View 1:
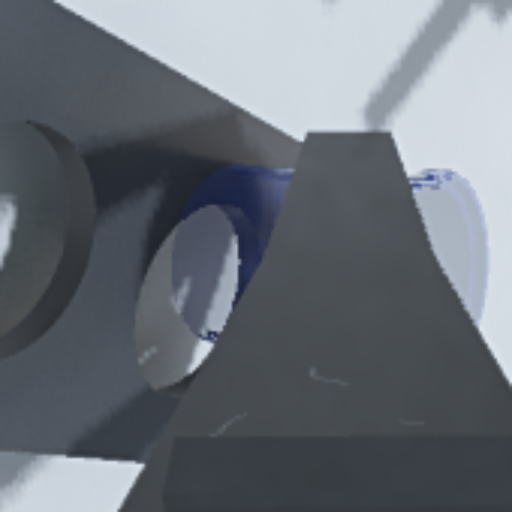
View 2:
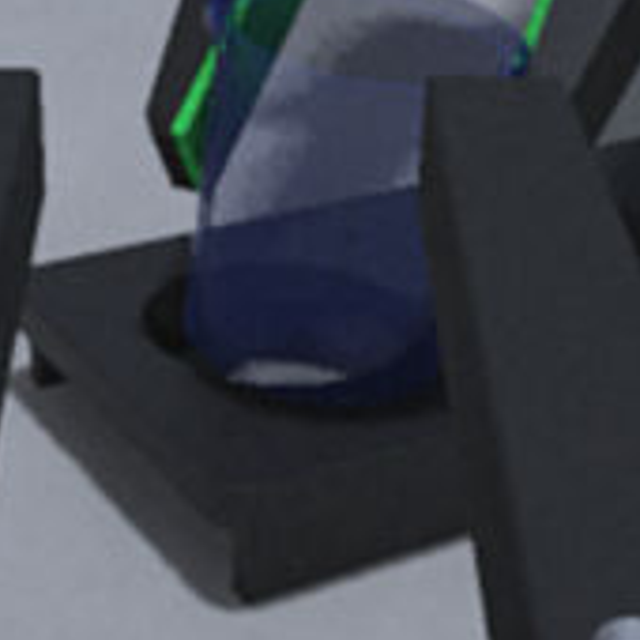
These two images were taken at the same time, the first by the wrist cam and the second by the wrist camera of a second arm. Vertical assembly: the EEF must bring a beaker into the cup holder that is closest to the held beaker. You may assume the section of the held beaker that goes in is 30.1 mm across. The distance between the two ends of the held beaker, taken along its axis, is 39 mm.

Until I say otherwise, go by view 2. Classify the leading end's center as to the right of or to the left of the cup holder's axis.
right
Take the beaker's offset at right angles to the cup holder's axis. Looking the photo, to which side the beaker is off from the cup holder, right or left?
Right
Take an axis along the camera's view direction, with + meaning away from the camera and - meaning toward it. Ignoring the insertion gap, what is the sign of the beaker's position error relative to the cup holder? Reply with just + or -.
-
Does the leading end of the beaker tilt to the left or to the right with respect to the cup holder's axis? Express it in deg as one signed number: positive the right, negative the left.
-7
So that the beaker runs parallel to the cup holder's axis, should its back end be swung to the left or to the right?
left
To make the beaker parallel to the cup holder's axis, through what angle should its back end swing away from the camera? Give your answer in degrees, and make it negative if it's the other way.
3
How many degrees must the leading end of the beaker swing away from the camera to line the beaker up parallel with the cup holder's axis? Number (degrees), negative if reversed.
-3
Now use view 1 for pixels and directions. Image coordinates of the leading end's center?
(232, 254)
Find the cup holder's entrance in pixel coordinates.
(202, 301)
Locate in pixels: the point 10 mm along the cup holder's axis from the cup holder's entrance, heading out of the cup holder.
(250, 317)
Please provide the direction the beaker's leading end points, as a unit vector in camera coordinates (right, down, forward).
[-0.84, -0.11, 0.53]
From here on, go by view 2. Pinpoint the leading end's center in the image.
(312, 334)
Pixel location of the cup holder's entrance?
(278, 318)
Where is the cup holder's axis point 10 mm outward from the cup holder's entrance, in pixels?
(280, 243)
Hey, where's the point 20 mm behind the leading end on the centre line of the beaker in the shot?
(340, 181)
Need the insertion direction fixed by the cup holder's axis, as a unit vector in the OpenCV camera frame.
[-0.02, 0.92, 0.40]
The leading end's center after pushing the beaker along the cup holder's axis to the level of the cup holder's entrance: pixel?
(311, 349)
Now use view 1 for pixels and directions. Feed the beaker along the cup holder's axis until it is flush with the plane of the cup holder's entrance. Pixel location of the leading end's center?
(222, 251)
